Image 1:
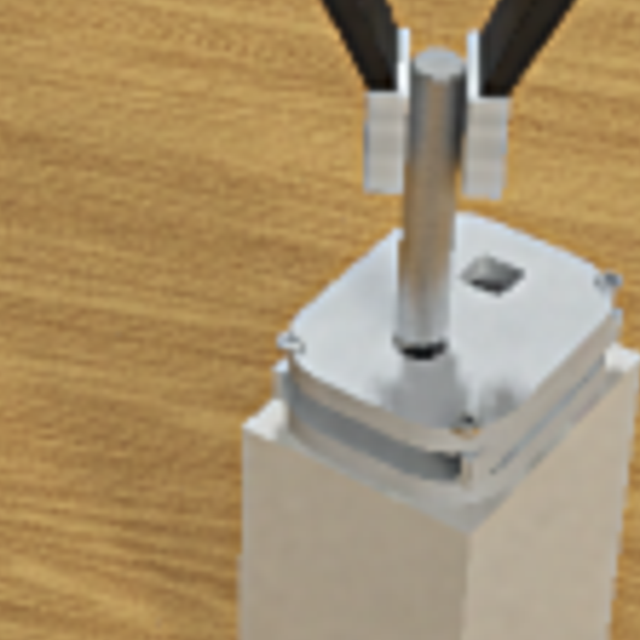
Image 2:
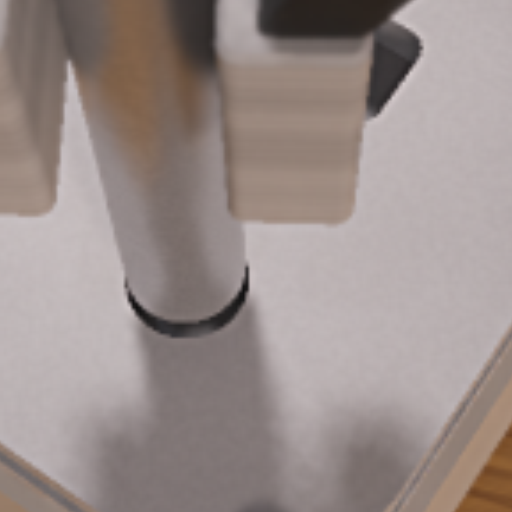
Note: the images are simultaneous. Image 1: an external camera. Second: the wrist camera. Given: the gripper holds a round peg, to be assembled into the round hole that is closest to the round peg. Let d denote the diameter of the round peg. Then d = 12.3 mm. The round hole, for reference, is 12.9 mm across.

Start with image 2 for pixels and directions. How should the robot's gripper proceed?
It's lined up and straight, so guide it straight in.
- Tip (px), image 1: [421, 330]
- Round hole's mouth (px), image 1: [420, 341]
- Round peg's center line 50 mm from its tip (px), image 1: [432, 152]
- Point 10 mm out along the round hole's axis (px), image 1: [422, 307]
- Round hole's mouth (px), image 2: [186, 278]
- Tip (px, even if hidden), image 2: [185, 267]
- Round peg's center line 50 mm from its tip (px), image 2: [150, 36]
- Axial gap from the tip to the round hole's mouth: 3.3 mm
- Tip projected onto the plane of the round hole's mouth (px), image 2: [187, 277]
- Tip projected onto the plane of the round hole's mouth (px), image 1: [420, 341]
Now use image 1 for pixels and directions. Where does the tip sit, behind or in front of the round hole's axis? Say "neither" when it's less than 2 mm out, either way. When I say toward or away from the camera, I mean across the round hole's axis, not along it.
neither
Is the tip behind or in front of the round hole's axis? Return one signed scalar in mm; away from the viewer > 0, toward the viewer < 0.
0.1
